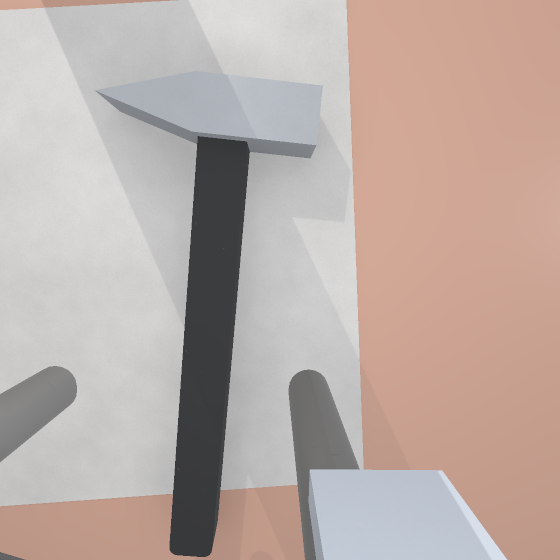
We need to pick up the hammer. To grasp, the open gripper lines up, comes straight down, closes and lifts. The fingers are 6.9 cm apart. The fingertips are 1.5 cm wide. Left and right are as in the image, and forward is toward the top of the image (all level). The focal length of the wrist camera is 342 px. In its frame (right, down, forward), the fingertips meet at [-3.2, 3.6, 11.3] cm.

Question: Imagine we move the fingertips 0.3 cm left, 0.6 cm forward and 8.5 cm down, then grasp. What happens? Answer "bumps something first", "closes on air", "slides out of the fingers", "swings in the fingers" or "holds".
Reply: swings in the fingers
